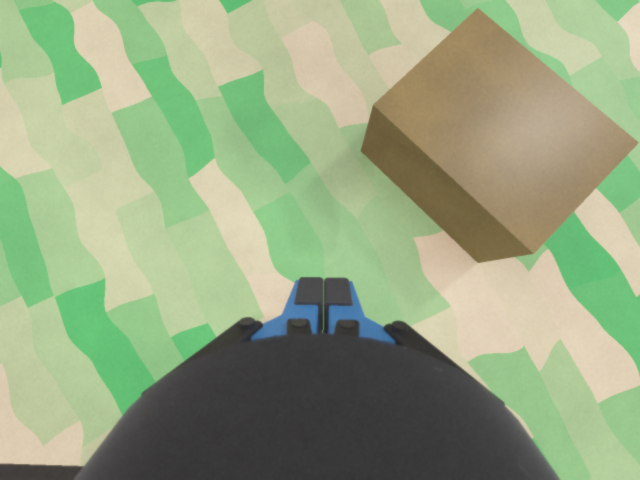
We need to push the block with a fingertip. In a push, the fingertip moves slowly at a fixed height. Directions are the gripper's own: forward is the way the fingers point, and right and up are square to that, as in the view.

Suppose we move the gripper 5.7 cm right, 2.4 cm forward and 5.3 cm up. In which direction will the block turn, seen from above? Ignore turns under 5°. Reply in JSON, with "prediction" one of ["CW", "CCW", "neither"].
{"prediction": "neither"}

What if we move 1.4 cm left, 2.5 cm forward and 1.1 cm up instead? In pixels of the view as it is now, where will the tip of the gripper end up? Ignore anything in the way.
(295, 256)

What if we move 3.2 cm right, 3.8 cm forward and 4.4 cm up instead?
(391, 185)

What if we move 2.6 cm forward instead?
(324, 277)

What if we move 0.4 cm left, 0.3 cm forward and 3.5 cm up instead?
(314, 217)

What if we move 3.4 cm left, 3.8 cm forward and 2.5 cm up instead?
(258, 220)

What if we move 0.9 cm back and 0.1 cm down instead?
(323, 313)
